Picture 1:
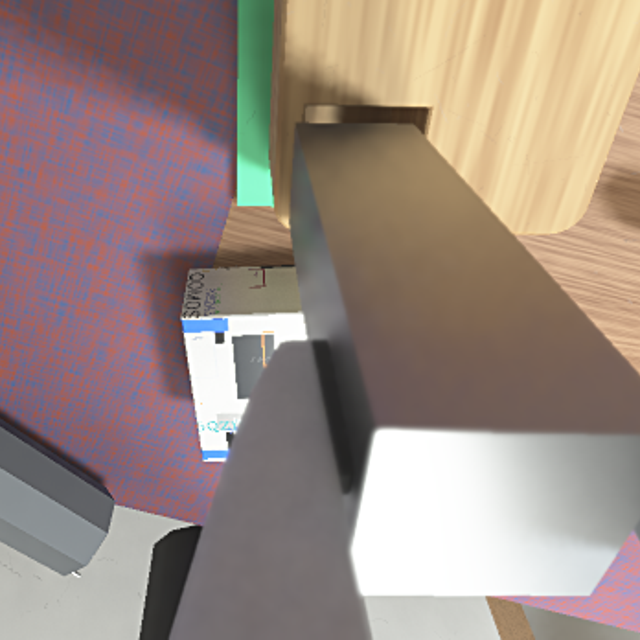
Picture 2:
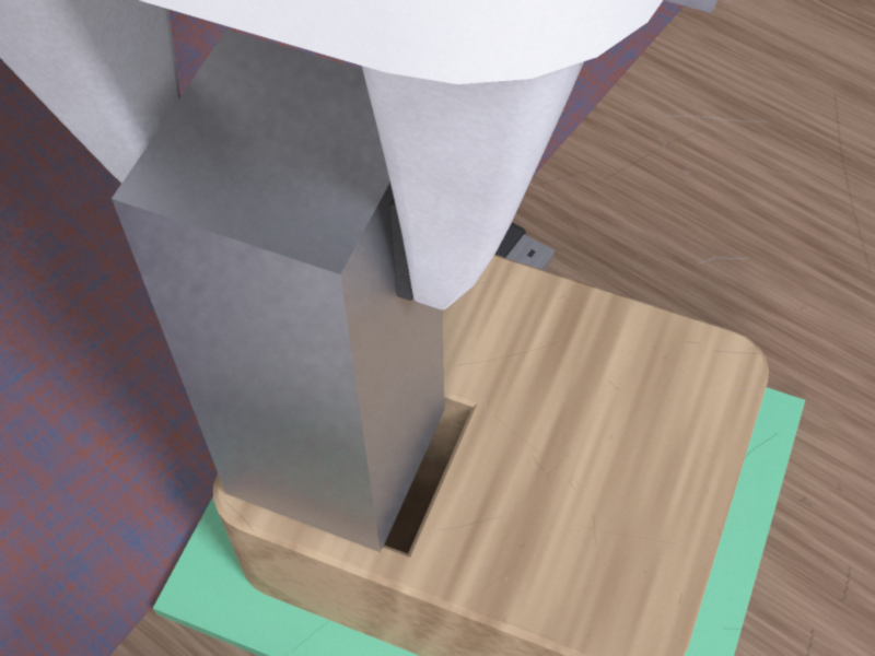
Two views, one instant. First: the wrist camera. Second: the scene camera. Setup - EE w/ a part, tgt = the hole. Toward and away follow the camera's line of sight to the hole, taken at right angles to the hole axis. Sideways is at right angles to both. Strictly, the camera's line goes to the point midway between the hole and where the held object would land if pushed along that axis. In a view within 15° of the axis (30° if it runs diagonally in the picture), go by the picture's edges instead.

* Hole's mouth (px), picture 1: (360, 163)
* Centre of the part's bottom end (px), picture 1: (347, 176)
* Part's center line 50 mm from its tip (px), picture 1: (399, 296)
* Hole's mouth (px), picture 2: (362, 447)
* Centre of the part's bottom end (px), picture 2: (337, 451)
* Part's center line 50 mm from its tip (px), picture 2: (310, 307)
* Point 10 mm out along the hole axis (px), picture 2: (358, 423)
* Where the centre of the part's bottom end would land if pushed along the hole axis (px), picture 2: (338, 455)
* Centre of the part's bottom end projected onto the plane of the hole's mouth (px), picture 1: (346, 173)

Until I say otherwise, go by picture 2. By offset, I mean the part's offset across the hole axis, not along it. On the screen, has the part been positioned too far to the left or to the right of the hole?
It has been positioned too far to the left.

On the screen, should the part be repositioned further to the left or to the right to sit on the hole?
It should be repositioned further to the right.

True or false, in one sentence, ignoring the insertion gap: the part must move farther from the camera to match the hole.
True, it must move farther from the camera.

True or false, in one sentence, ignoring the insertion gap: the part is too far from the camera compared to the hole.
False, it is not too far from the camera.

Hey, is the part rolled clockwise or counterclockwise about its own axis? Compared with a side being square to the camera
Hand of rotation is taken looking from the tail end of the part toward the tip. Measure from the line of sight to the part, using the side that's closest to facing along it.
Clockwise
